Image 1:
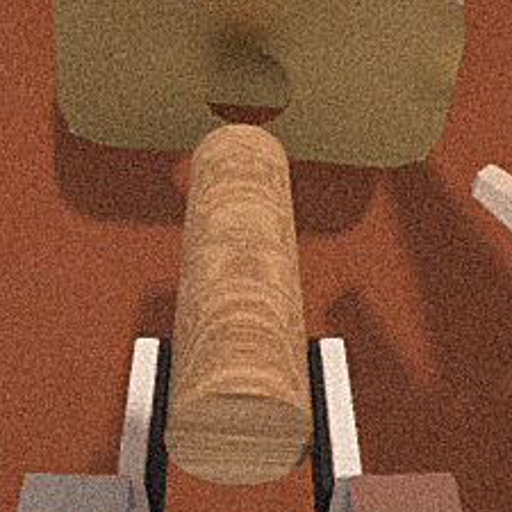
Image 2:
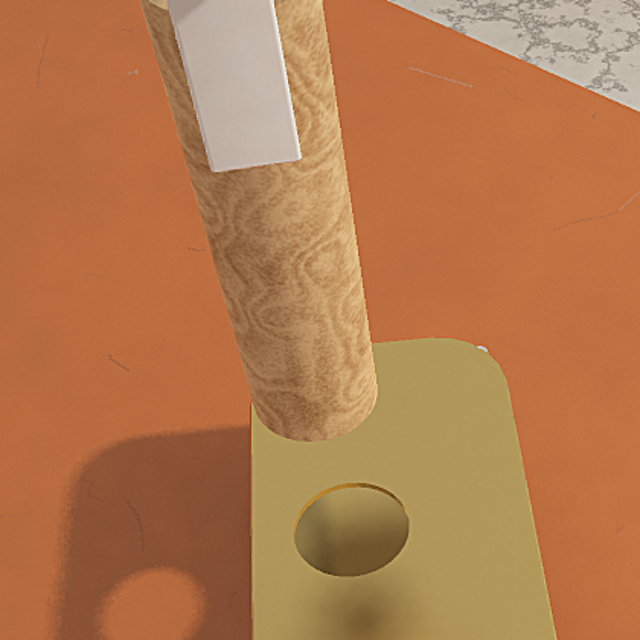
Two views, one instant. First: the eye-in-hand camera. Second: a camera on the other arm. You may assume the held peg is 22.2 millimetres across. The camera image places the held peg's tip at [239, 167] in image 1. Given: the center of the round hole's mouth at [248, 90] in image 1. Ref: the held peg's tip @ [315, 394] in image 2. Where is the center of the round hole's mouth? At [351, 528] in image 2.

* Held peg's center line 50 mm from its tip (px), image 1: [239, 314]
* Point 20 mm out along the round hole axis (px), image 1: [248, 123]
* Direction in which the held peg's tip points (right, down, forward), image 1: [0.00, -0.67, 0.74]
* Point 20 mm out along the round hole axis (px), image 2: [340, 468]
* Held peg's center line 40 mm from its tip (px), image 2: [278, 216]
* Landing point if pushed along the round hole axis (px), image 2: [341, 521]
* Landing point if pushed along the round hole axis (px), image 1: [239, 96]
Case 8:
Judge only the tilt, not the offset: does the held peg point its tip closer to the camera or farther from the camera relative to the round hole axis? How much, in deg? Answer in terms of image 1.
0 degrees
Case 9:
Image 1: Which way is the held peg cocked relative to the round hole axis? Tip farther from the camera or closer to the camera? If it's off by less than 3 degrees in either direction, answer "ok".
ok
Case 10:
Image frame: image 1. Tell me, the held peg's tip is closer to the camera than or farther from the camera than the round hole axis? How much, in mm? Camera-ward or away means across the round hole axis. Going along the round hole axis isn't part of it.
Farther, 1.7 mm
